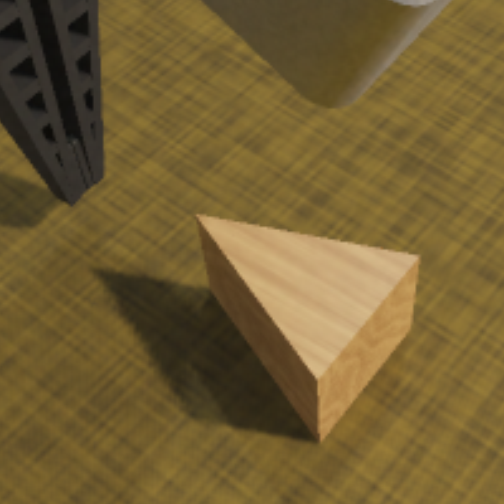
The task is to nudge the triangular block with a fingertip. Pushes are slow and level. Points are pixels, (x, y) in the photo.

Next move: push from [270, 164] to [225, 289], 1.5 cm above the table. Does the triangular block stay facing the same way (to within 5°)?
No

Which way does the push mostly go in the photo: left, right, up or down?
down
